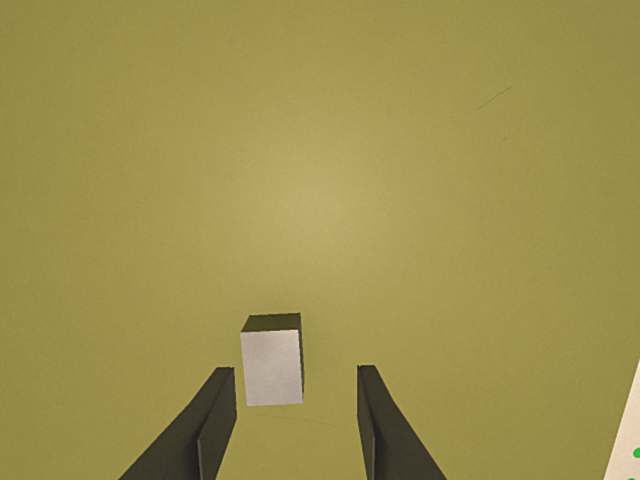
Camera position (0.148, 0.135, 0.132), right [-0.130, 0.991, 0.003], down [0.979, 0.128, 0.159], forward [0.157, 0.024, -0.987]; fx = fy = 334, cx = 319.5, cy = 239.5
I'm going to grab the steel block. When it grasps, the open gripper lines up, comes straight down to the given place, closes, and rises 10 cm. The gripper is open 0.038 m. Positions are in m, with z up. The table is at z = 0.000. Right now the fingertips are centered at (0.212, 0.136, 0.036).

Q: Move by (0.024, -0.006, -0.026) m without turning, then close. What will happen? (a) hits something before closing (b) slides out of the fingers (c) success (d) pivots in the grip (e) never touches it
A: c
